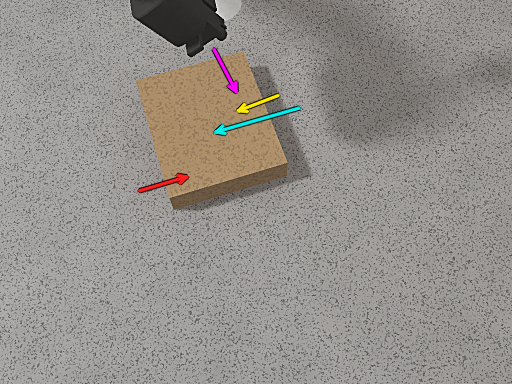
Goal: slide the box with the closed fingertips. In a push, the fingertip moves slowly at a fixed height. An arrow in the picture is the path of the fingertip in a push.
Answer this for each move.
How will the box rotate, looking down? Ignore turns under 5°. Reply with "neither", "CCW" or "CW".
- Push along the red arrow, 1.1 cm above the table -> CCW
